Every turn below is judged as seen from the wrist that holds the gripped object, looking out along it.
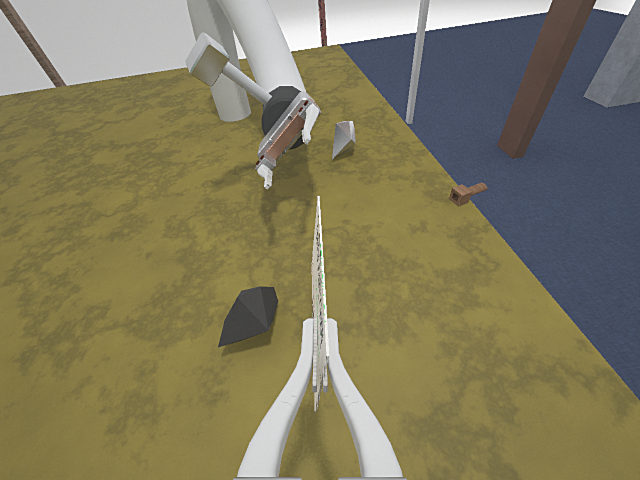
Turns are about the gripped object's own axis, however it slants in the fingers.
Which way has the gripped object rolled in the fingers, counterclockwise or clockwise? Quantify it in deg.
Clockwise, 5°

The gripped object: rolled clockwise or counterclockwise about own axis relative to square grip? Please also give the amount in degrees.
Clockwise, 5°
